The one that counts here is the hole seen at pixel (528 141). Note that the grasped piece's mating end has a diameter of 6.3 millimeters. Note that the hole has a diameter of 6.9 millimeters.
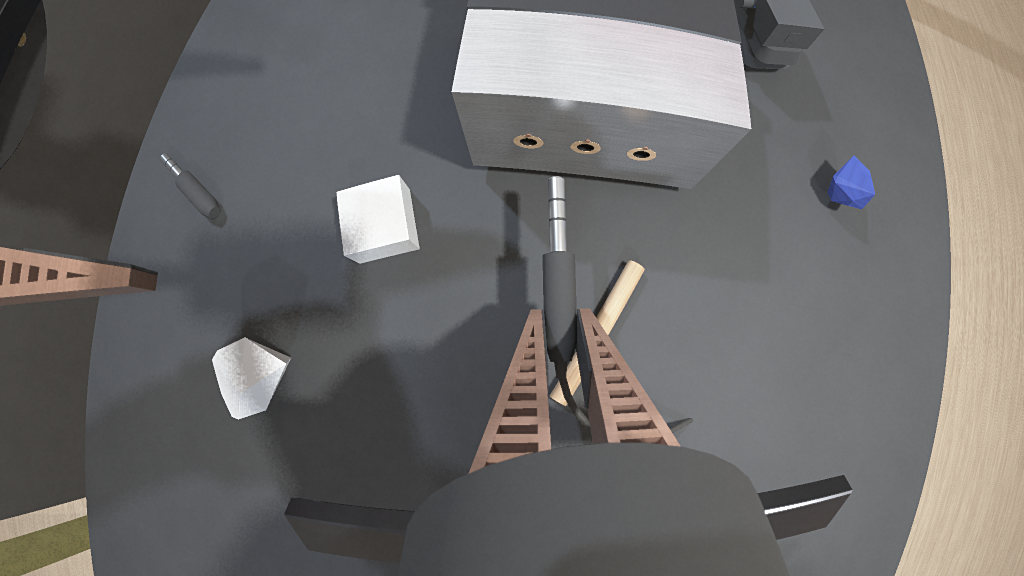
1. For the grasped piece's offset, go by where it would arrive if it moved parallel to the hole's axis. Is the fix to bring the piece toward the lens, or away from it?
Away from the lens, 2.6 mm.
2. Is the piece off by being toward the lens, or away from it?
Toward the lens, 2.6 mm.
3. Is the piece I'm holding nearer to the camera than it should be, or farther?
It's nearer than it should be.
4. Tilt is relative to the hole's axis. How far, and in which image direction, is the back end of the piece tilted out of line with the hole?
6° to the right
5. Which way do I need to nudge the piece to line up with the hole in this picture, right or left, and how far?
Left, 11.9 mm
